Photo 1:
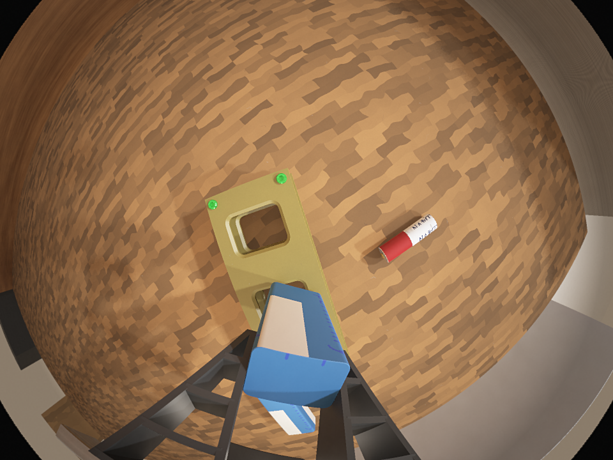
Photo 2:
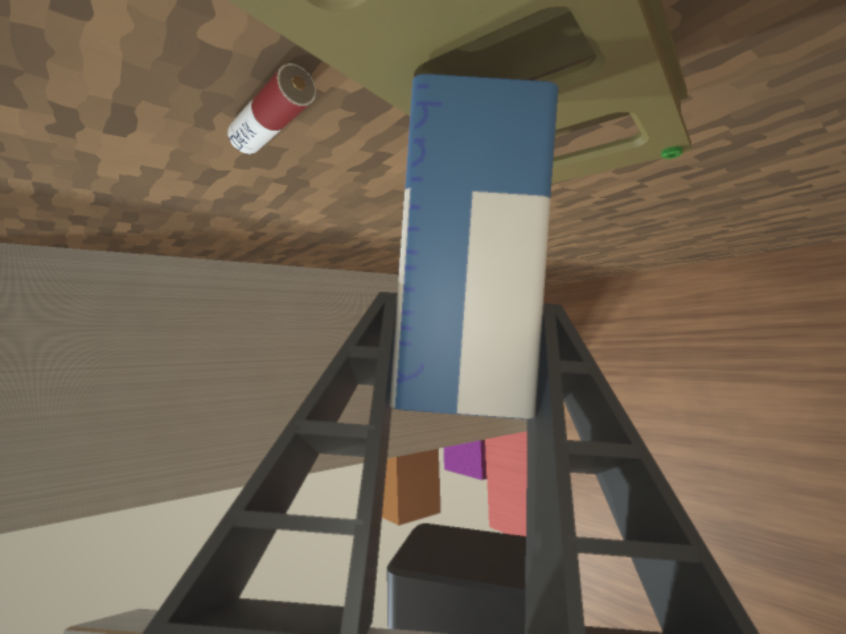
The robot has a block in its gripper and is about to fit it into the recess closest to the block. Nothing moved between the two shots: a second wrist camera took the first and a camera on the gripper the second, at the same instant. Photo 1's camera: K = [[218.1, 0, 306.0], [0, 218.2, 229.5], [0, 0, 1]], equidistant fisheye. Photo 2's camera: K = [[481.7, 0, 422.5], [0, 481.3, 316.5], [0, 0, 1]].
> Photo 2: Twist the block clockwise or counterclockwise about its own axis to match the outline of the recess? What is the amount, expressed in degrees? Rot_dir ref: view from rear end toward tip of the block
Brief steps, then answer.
Across its tip, its midline runs from (414, 96) to (548, 105)
Matched to the recess, that would run from (425, 113) to (546, 86)
So it's rolled about 34° clockwise
=> 34 degrees counterclockwise
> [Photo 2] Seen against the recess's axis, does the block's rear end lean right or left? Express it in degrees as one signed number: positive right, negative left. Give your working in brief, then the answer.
Tip at (481, 101)
50 mm back along its center line: (466, 303)
If it were straight, that would be at (490, 303)
The difference has a component of 24.4 px left
At about 4.14 px/mm, that's 24.4 / 4.14 = 5.9 mm
Its rear end leans asin(5.9 / 50) = 7° that way, so its tip points right
=> -7
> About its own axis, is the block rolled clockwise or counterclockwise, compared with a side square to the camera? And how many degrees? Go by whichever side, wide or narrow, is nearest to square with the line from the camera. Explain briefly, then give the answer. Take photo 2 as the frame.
Across its tip, its midline runs from (414, 96) to (548, 105)
Square to the camera, that would run from (414, 99) to (549, 103)
So it's rolled about 4° clockwise
=> 4 degrees clockwise
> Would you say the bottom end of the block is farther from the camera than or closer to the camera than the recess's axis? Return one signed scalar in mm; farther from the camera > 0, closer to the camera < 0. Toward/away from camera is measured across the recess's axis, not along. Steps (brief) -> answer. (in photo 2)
Photo 2: tip at (481, 101), recess at (508, 71)
Photo 1: tip at (292, 304), recess at (282, 304)
Let g be the gap along the axis, d the offset away from photo 2's camera, and s the offset to the right in photo 2
s ≈ -6.8 mm
In photo 2 it looks 5.6 mm out along the axis: 0.86 g + 0.5 d + 0.02 s = 5.6
In photo 1 it looks -2.6 mm out along the axis: 0.44 g - 0.87 d + 0.21 s = -2.6
Solving: g = 4.5 mm, d = 3.6 mm
=> 3.6
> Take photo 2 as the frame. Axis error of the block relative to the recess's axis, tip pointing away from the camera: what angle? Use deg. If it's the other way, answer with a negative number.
-3
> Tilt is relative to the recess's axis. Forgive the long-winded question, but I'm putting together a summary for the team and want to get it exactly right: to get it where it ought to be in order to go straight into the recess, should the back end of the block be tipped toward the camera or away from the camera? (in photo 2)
Toward
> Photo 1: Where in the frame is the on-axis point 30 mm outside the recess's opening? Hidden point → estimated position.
(274, 326)
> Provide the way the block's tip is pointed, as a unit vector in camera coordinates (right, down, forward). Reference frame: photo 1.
[-0.07, -0.04, 1.00]
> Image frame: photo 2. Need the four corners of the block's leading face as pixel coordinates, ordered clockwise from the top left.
(412, 72), (562, 81), (538, 124), (415, 116)
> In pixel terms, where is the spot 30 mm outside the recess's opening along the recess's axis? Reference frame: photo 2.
(514, 195)
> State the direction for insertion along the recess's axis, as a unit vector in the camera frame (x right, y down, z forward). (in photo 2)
[-0.04, -1.00, 0.07]
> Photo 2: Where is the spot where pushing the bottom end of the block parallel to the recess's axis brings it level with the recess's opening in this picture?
(480, 83)
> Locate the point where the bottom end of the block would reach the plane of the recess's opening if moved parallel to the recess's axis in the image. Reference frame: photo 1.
(293, 301)
